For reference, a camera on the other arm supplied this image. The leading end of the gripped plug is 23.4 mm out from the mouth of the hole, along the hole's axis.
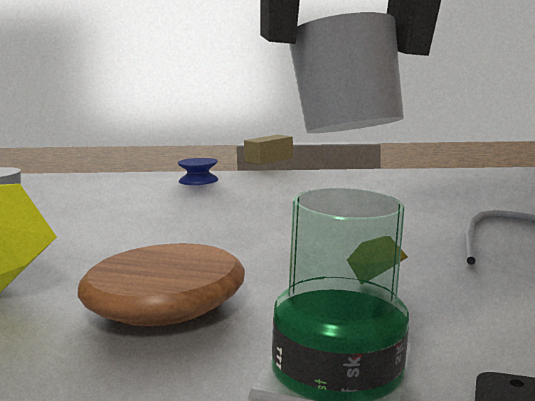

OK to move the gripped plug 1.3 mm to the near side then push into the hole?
No. That move goes the wrong way. Tilt the gripped plug's back end 12.1° right and 13.1° to the near side, pivoting on its leading end. Move the gripped plug 1.3 mm to the far side. Then push it straight in.

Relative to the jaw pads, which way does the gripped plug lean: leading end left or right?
right
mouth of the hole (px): x=348, y=201
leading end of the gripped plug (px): x=354, y=125
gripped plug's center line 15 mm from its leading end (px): x=347, y=75
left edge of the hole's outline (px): x=297, y=198
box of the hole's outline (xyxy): [297, 188, 400, 217]
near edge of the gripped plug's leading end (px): x=352, y=121
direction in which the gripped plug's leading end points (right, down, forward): [0.14, 0.99, -0.06]
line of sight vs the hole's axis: 74.2°
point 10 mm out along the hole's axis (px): x=350, y=169
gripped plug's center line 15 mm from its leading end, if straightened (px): x=358, y=74
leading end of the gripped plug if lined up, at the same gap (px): x=353, y=124
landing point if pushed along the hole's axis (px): x=349, y=202
